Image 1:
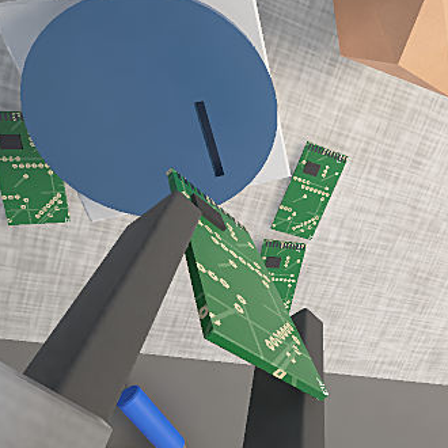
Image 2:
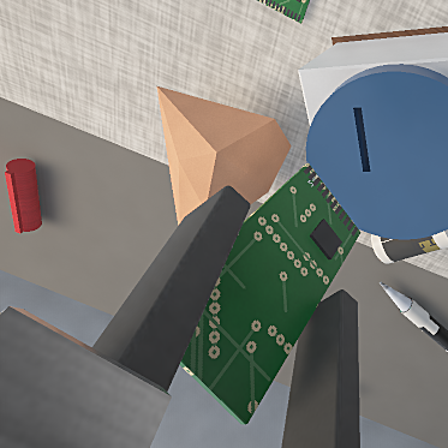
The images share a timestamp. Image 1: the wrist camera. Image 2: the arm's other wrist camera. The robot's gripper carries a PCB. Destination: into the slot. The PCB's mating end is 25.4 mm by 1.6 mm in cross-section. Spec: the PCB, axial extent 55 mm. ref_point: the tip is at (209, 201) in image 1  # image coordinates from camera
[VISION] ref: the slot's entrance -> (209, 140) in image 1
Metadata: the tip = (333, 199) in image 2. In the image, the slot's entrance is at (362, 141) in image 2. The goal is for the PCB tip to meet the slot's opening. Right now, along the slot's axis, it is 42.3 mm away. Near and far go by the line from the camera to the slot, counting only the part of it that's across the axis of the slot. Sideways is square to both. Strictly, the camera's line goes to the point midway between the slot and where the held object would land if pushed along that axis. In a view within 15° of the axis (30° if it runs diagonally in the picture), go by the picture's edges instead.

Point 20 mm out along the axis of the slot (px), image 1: (209, 164)
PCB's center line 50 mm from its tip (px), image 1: (265, 346)
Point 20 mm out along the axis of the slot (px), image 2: (351, 164)
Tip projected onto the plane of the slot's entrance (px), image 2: (362, 139)
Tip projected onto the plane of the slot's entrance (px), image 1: (210, 142)
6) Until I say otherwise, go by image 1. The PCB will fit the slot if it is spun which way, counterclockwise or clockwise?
clockwise
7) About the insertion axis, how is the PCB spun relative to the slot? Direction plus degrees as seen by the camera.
CCW 29°
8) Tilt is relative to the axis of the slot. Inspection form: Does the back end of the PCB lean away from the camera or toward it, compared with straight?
The back end leans 2° toward the camera.
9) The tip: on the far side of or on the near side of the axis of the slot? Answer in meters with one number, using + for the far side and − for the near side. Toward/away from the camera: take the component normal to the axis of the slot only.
0.0005
